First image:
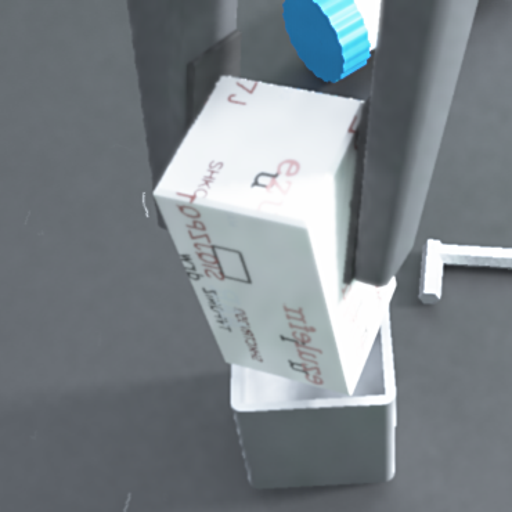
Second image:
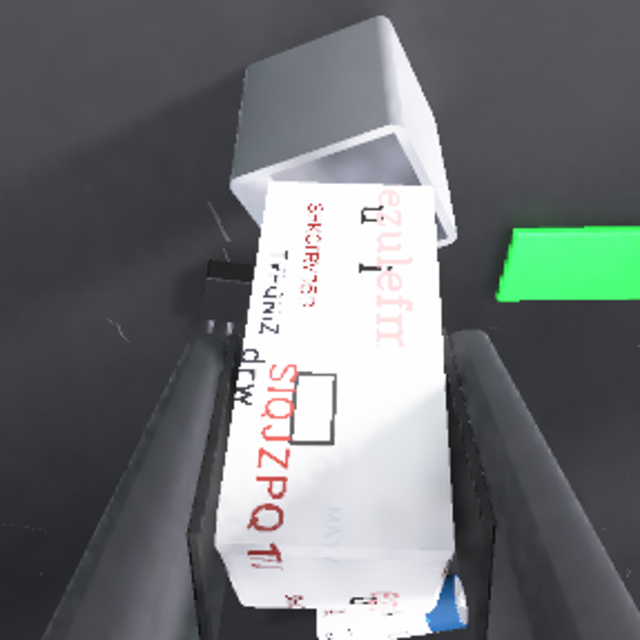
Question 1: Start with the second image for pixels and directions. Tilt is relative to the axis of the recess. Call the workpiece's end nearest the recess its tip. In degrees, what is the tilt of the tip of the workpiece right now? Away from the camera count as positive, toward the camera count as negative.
-4°
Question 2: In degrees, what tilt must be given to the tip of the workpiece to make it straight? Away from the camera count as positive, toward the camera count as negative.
+4°
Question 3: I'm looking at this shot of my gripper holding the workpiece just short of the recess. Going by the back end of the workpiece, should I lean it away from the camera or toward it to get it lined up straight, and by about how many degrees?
Toward the camera, 4°
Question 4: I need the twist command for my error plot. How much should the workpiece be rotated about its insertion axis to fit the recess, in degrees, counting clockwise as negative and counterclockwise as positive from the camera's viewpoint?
23°
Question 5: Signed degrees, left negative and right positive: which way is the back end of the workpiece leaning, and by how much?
-4°
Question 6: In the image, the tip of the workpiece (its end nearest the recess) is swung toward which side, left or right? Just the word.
right
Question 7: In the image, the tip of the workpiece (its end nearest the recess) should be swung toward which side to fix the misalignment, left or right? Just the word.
left
